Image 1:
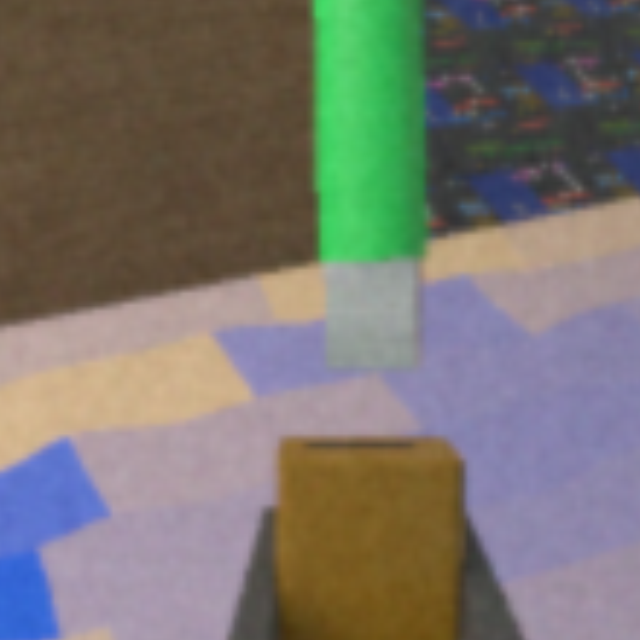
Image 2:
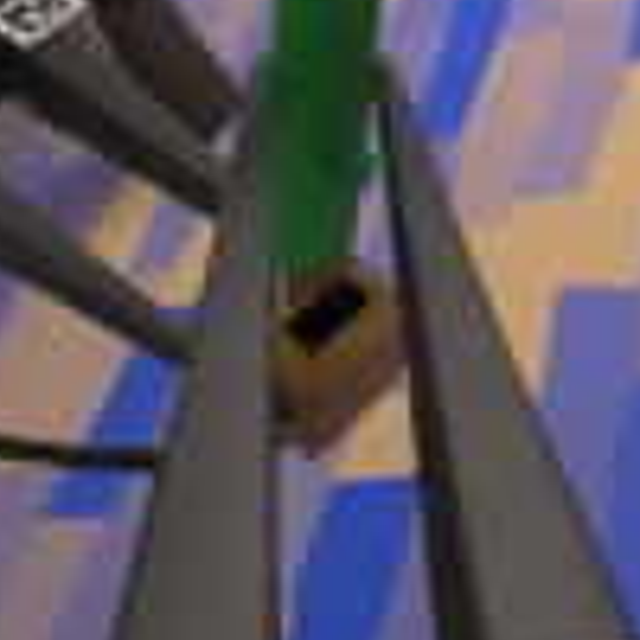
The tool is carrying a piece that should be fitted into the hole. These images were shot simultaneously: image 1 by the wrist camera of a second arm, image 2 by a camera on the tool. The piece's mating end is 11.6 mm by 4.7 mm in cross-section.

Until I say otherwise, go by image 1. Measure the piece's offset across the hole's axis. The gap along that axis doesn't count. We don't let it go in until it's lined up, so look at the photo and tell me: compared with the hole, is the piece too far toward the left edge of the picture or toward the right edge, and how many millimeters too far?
Toward the right edge, 1.9 mm

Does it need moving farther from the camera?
Yes.

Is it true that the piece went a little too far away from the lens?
No
